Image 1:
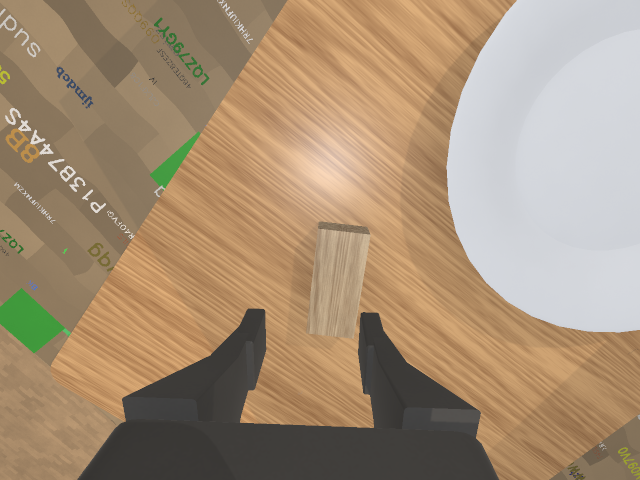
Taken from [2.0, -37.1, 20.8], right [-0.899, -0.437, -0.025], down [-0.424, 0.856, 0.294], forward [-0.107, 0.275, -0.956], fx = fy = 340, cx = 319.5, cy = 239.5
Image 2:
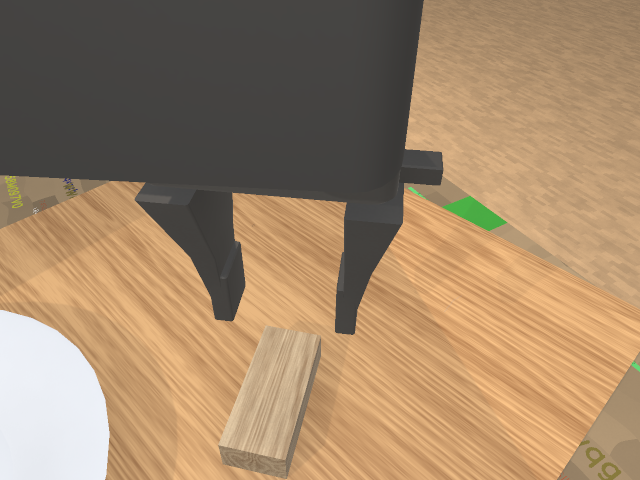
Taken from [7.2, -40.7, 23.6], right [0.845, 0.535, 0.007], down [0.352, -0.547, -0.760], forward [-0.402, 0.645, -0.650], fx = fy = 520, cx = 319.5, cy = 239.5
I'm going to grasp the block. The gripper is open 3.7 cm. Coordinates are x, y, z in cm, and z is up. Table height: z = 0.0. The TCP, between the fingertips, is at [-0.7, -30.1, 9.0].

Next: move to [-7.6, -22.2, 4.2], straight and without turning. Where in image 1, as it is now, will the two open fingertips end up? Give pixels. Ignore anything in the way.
[330, 432] and [391, 434]

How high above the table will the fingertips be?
4.2 cm

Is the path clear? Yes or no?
Yes

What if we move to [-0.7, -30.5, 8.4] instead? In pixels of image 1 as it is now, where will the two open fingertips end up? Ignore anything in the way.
[272, 315] and [361, 318]
